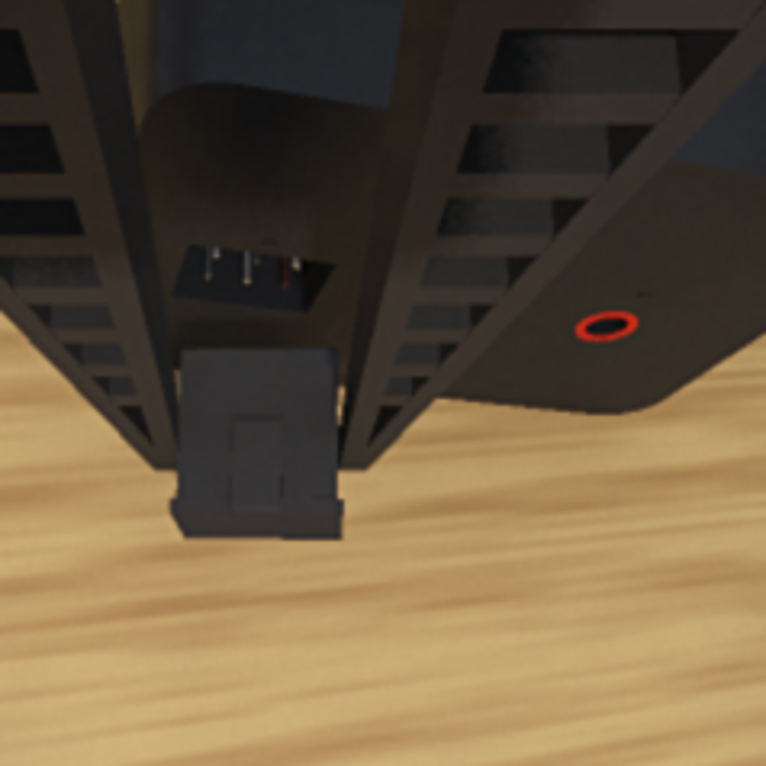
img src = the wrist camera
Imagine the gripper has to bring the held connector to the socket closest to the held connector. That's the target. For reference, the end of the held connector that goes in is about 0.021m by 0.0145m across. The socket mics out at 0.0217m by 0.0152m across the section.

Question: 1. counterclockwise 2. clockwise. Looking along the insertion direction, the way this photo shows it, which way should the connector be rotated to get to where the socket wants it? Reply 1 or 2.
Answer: 2
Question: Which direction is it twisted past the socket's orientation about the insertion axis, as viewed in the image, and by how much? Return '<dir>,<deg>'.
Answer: counterclockwise,18
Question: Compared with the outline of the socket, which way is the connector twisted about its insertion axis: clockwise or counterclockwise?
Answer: It's twisted counterclockwise.
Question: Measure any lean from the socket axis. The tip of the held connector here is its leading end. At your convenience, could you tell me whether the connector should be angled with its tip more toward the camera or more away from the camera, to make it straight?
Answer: Away
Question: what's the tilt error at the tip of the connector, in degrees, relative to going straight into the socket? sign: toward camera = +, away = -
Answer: +3°
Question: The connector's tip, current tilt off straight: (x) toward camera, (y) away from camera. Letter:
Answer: x
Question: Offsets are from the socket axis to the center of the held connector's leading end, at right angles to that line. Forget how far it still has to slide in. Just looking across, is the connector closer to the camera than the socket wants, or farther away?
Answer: closer
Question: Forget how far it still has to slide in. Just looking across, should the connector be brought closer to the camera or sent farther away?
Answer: farther away
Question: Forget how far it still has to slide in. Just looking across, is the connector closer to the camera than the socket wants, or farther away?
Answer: closer
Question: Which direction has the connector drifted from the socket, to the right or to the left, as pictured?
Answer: It has drifted to the right.
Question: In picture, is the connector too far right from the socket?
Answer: Yes
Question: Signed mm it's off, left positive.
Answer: -1.7 mm
